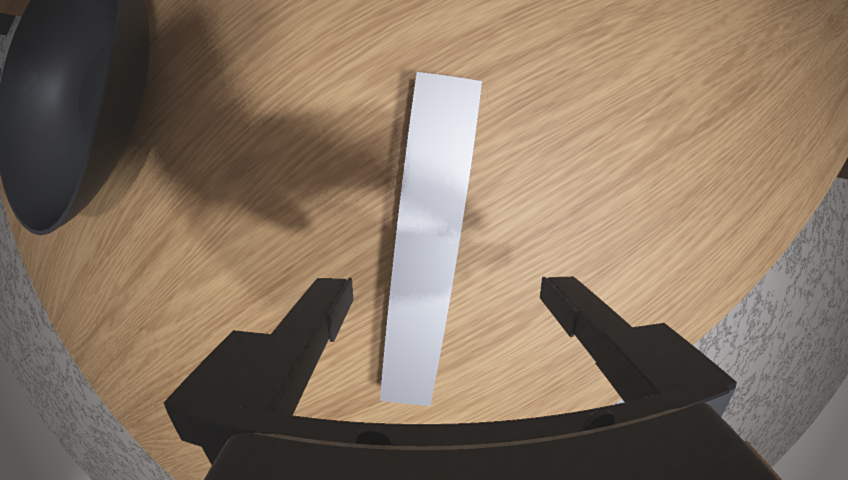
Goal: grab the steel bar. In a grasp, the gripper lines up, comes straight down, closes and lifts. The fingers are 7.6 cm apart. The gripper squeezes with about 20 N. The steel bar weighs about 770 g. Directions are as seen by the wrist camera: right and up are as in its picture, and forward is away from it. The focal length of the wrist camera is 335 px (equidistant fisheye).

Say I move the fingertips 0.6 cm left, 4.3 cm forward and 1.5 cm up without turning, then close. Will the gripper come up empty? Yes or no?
No

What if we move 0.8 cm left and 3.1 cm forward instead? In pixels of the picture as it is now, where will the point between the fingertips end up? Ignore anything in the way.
[428, 280]

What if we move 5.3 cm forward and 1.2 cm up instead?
[441, 253]

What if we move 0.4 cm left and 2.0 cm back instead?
[439, 297]

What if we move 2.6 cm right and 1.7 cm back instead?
[526, 295]
